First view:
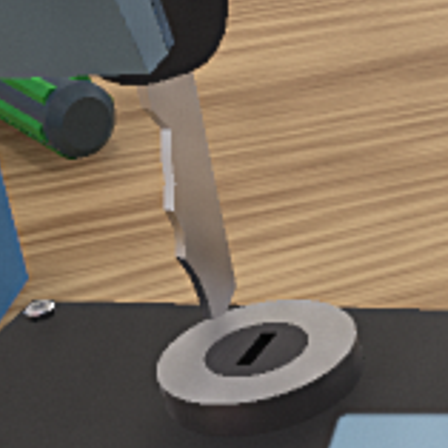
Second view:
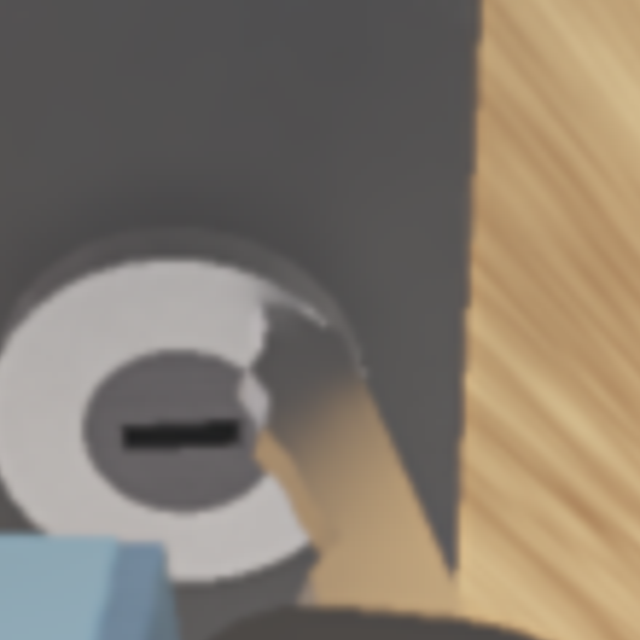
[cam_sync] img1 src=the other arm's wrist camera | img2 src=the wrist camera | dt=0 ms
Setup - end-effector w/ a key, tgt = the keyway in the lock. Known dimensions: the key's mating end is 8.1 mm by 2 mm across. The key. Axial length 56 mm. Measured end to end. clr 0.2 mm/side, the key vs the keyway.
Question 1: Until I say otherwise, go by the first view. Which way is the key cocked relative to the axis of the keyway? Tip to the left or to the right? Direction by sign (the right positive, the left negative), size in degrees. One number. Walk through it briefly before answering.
Tip at [214, 315]
30 mm back along its center line: [168, 96]
If it were straight, that would be at [152, 106]
The difference has a component of 17.9 px to the right
At about 7.96 px/mm, that's 17.9 / 7.96 = 2.2 mm
Its back end leans asin(2.2 / 30) = 4° that way, so its tip points to the left
Final answer: -4

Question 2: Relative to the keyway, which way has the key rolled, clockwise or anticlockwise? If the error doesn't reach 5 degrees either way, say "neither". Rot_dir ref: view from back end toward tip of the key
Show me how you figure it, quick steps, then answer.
Across its tip, its midline runs from [208, 318] to [221, 312]
Matched to the keyway, that would run from [210, 319] to [218, 312]
So it's rolled about 18° clockwise
Final answer: Clockwise

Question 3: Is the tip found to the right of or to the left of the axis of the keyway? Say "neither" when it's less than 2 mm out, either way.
Left

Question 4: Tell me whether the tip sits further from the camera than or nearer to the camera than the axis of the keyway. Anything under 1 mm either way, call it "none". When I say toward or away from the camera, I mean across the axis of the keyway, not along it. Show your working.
The first view: tip at [214, 315], keyway at [256, 349]
The second view: tip at [272, 315], keyway at [182, 435]
Let g be the gap along the axis, d the offset away from the first view's camera, and s the offset to the right in the first view
s ≈ -4.1 mm
In the first view it looks 5.8 mm out along the axis: 0.89 g + 0.46 d + 0.01 s = 5.8
In the second view it looks -8.1 mm out along the axis: 0.56 g - 0.54 d + 0.63 s = -8.1
Solving: g = 0.8 mm, d = 11.1 mm
Final answer: Further

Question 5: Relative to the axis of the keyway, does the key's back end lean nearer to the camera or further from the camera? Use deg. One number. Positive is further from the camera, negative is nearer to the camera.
+7

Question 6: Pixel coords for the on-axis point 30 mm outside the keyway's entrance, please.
[195, 134]

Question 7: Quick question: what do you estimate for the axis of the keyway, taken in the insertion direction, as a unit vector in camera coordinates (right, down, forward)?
[0.15, 0.80, 0.58]

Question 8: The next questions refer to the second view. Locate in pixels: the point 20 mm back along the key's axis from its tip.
[336, 489]

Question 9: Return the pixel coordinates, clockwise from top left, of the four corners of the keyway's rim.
[120, 424], [240, 418], [243, 445], [124, 452]

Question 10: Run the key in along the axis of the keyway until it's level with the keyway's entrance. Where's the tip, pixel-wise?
[271, 309]

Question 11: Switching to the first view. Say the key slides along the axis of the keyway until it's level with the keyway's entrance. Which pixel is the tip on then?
[216, 321]
